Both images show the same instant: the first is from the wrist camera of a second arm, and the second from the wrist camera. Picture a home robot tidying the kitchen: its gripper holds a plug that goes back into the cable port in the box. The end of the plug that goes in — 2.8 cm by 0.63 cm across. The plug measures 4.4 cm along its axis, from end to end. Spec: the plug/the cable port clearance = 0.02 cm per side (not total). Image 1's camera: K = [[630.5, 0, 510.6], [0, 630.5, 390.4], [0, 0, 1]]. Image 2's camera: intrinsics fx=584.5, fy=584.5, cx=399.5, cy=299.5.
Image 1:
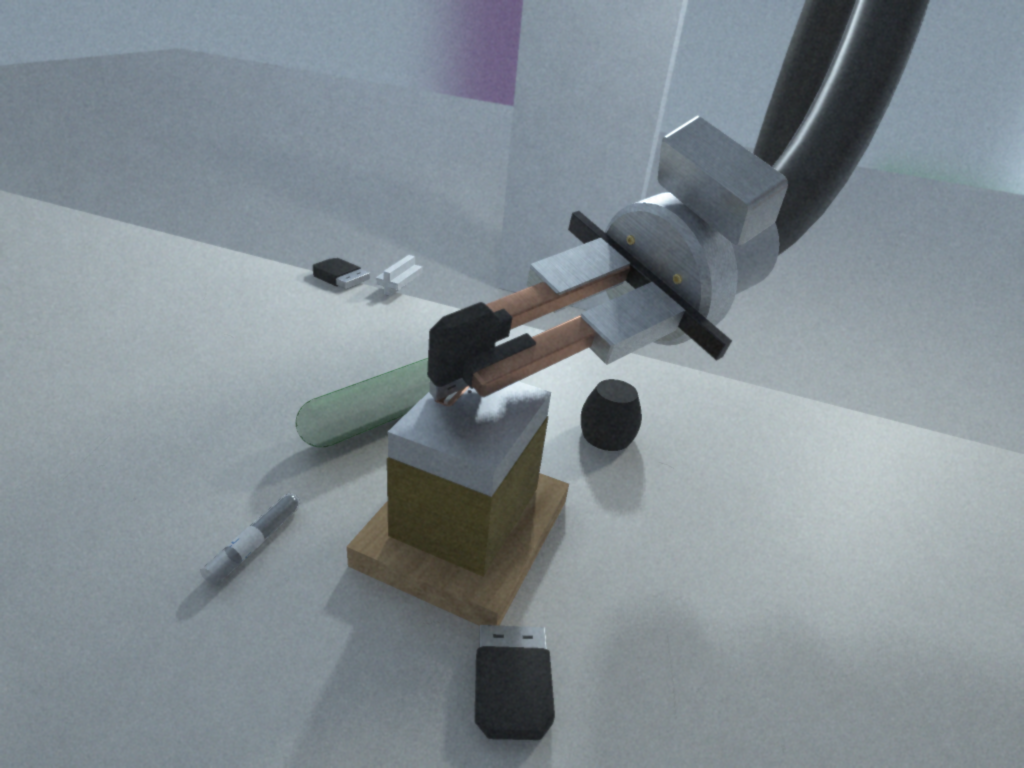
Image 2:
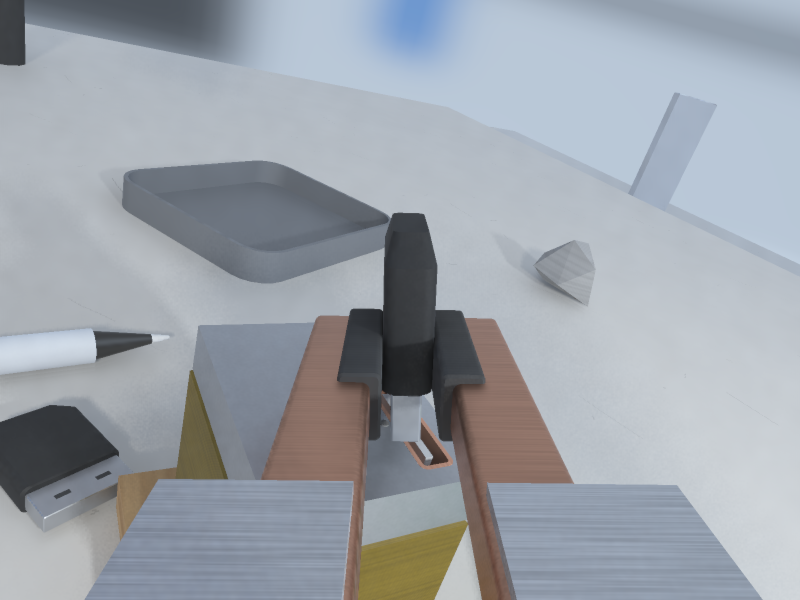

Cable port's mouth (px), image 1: [457, 387]
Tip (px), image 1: [458, 384]
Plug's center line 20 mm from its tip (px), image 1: [461, 355]
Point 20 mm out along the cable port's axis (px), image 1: [459, 350]
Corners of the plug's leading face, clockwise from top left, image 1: [428, 392], [480, 368], [487, 377], [436, 401]
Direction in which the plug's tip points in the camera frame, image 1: [-0.13, 0.63, 0.76]
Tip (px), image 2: [403, 409]
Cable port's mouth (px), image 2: [407, 421]
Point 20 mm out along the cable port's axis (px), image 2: [431, 350]
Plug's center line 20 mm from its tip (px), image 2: [406, 329]
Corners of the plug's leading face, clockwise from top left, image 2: [390, 381], [415, 382], [420, 442], [390, 442]
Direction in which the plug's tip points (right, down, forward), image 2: [-0.03, 0.95, 0.32]
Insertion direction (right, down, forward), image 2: [-0.26, 0.86, 0.43]
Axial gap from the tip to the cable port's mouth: 2.7 mm
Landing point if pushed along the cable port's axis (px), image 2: [400, 418]
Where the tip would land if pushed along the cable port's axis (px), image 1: [458, 389]

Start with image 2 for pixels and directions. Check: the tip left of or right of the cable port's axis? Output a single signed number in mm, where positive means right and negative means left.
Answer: -1.6

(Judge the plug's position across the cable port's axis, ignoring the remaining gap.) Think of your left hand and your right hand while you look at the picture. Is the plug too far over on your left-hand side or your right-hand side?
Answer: It's too far over on the left-hand side.

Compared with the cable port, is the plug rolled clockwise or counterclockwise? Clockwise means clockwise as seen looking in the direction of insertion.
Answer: Clockwise

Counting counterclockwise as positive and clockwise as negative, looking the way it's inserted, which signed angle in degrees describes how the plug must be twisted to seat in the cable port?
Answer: 28°

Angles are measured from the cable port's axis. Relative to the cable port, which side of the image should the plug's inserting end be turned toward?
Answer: Left

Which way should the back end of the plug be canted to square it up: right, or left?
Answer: It should be canted right.

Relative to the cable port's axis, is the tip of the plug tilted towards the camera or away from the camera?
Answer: Towards

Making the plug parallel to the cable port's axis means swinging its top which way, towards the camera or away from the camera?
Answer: Towards

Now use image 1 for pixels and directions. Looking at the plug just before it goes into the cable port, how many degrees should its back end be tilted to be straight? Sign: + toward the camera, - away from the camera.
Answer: -16°

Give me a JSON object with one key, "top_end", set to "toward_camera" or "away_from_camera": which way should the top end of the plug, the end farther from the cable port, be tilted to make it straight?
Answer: {"top_end": "away_from_camera"}

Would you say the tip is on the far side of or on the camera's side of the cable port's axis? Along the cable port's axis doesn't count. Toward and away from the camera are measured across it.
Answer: Camera's side

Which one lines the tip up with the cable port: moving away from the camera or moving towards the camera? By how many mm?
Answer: 1.5 mm away

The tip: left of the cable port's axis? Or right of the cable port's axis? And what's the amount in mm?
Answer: 0.4 mm right
